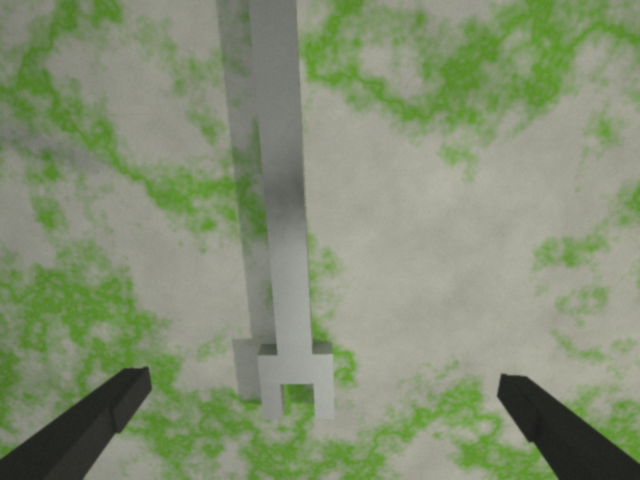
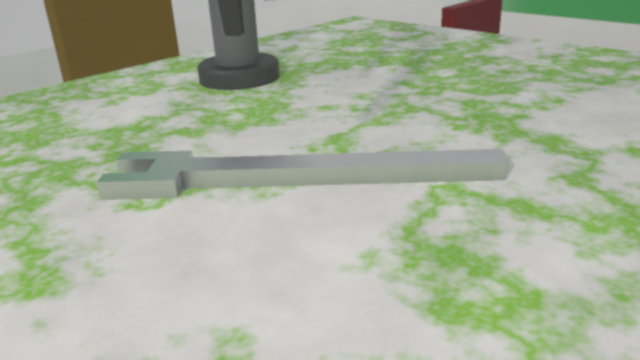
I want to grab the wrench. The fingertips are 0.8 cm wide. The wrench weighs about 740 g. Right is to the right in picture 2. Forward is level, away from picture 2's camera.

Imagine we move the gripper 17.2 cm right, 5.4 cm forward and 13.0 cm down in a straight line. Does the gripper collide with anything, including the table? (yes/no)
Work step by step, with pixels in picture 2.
Path of the gripper's tip: [255, 14] to [506, 168]
Height above the table: 11.6 cm to -1.4 cm
After 19.8 cm, a finger hits the table at [506, 188].
Answer: yes
